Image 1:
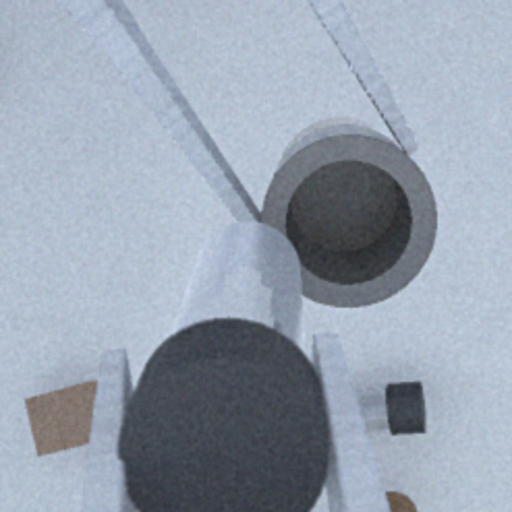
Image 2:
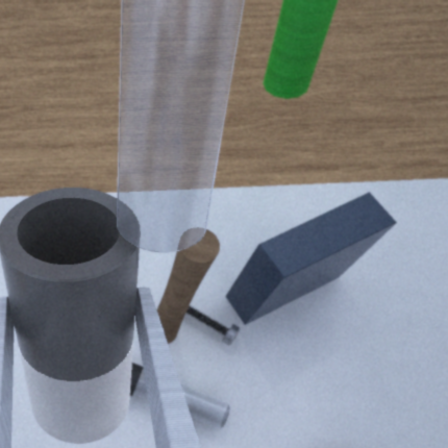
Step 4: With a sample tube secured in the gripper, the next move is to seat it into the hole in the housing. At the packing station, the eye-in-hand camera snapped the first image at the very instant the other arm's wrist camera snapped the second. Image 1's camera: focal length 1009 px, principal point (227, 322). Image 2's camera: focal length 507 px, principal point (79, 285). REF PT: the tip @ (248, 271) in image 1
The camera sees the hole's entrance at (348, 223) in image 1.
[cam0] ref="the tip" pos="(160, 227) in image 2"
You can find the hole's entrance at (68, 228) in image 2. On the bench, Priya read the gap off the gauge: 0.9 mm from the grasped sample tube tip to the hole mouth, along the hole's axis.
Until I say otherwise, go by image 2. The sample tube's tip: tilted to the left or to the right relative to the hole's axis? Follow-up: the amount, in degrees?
0°
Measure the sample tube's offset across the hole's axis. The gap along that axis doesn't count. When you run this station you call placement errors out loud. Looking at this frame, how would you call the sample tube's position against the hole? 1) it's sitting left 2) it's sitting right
2
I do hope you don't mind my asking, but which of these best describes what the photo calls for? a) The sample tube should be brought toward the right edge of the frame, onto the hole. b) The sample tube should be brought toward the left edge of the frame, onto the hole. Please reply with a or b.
b
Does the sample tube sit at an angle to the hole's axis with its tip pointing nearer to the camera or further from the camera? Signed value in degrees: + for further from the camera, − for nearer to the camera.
-4
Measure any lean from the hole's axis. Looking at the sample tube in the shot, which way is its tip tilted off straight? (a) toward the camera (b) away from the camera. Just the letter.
a
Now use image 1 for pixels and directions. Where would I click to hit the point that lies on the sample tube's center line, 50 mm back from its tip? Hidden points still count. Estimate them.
(234, 372)
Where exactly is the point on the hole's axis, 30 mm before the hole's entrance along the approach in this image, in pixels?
(354, 254)
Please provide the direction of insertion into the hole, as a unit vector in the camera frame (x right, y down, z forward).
[0.09, -0.24, 0.97]
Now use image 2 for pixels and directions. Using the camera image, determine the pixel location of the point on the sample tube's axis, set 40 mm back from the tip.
(180, 10)
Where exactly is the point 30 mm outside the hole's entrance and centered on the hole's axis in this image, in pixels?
(58, 88)
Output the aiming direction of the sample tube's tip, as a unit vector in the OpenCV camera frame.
[0.03, 0.74, 0.68]
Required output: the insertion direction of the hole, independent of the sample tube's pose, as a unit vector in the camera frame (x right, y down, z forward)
[0.04, 0.69, 0.73]
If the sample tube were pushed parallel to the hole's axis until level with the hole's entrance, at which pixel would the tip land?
(160, 230)
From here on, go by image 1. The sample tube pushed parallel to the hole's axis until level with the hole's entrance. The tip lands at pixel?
(248, 270)
